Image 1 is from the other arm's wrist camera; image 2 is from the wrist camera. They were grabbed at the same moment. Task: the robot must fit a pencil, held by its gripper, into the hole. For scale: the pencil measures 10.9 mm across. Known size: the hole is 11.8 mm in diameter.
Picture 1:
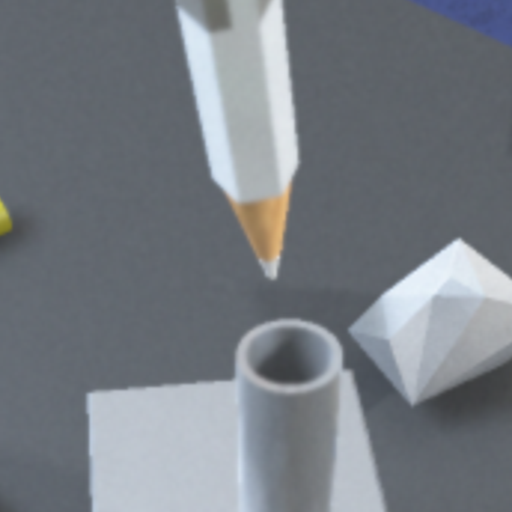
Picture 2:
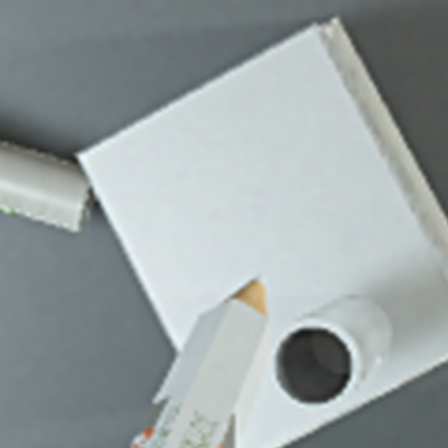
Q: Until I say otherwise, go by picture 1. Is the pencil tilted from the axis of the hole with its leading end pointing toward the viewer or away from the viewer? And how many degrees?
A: Away, 16°
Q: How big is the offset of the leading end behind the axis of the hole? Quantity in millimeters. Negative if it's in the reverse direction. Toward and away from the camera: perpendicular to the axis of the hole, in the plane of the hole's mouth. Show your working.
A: Leading end at (272, 276), hole at (289, 355)
Gap along the axis ≈ 1.4 mm
Pushed straight in, it lands at (272, 283)
Its miss has a component of 70.9 px away from the viewer
Scale that way ≈ 4.77 px/mm
Offset = 70.9 / 4.77 = 14.9 mm
Answer: 14.9
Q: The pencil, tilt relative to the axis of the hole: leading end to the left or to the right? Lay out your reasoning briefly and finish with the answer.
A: Leading end at (272, 276)
30 mm back along its center line: (249, 134)
If it were straight, that would be at (274, 87)
The difference has a component of 22.6 px to the left
At about 8.16 px/mm, that's 22.6 / 8.16 = 2.8 mm
Its rear end leans asin(2.8 / 30) = 5° that way, so its leading end points to the right
Answer: Right
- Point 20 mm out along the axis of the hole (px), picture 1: (292, 235)
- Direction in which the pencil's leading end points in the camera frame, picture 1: [0.13, 0.46, 0.88]
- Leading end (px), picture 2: (261, 277)
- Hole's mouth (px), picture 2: (313, 365)
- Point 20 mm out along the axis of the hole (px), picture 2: (293, 381)
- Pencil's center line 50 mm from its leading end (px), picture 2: (196, 422)
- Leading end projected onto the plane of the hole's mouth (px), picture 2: (262, 276)
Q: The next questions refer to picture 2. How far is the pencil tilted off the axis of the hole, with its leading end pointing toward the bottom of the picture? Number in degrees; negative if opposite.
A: -17
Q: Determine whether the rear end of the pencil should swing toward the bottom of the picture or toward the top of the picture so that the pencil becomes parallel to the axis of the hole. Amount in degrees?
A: Up, 17°
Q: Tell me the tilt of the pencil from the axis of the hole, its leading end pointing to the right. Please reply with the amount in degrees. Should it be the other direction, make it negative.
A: 0
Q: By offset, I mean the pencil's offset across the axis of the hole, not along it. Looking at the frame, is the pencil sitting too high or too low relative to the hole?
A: Too high
